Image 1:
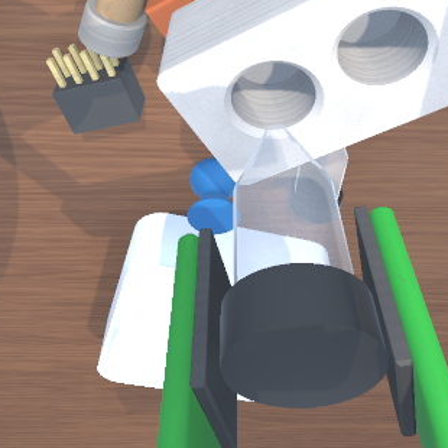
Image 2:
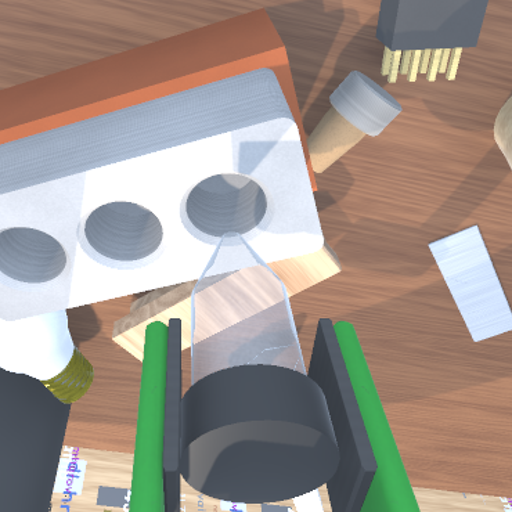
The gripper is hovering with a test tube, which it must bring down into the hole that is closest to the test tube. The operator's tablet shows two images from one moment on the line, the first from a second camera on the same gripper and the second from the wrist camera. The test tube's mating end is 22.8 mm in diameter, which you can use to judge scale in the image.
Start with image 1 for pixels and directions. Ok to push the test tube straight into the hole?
Yes. It's lined up and straight, so push it straight in.
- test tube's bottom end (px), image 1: (276, 131)
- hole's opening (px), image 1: (274, 102)
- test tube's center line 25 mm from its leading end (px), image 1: (285, 212)
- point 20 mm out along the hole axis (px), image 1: (280, 153)
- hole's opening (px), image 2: (226, 211)
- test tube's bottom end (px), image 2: (231, 239)
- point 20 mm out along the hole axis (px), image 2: (232, 260)
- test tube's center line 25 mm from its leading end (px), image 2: (240, 315)
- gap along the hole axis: 12.2 mm
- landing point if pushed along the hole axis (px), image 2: (228, 211)
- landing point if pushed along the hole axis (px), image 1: (272, 102)
